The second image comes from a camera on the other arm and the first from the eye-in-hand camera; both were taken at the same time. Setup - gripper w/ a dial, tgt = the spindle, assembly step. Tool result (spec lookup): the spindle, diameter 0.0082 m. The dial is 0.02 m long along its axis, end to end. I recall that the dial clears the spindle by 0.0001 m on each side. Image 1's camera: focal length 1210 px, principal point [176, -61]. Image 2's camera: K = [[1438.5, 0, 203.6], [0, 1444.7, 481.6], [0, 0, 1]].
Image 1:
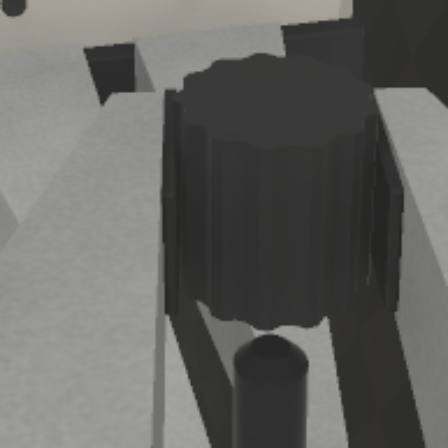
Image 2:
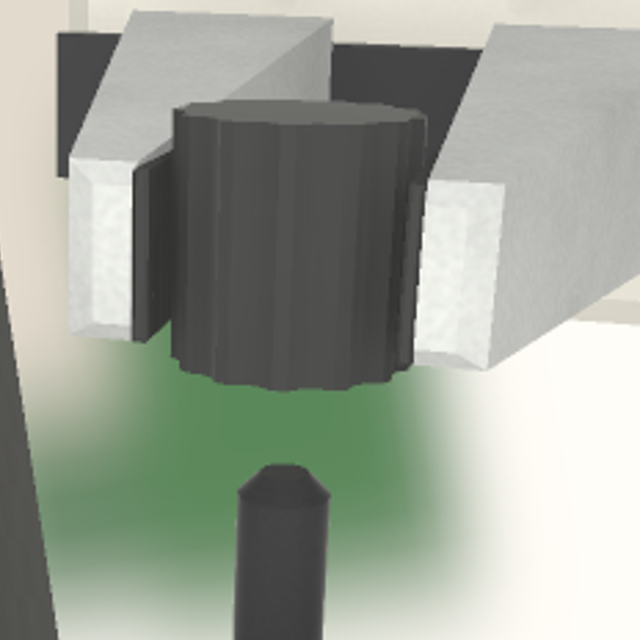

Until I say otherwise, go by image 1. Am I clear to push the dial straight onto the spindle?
Yes. It's lined up and straight, so slide it straight on.
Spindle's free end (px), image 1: [270, 346]
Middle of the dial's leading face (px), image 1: [271, 268]
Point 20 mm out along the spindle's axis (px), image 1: [272, 188]
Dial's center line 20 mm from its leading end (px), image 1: [275, 101]
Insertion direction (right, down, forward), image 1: [0.02, 0.94, 0.35]
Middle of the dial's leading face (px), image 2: [290, 358]
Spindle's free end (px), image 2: [284, 471]
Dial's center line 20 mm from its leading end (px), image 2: [299, 116]
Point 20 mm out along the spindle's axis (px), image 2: [295, 243]
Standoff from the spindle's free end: 10.2 mm
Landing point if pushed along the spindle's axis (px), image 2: [285, 471]
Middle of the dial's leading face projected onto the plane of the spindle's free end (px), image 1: [270, 347]
